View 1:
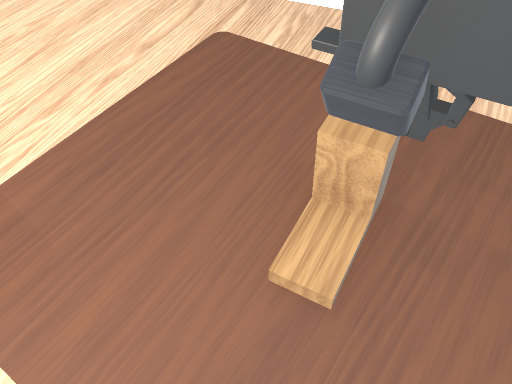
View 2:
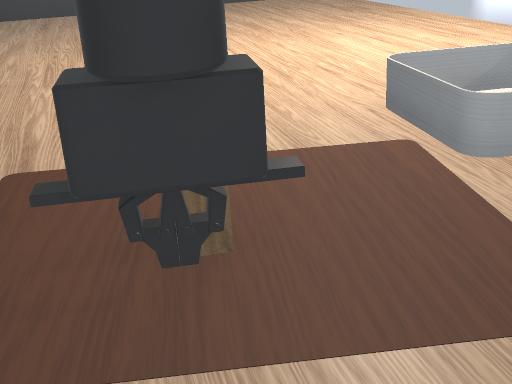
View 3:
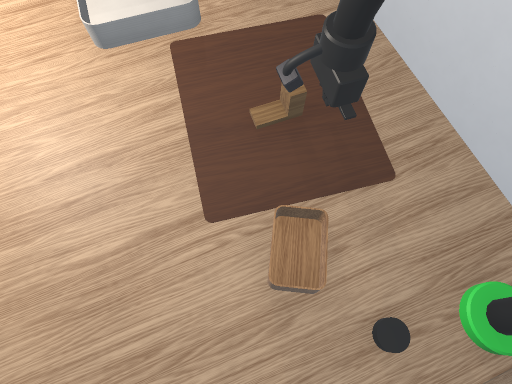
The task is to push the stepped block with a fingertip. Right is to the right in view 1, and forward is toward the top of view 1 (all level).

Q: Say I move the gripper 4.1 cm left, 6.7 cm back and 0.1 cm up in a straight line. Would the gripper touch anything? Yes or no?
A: Yes
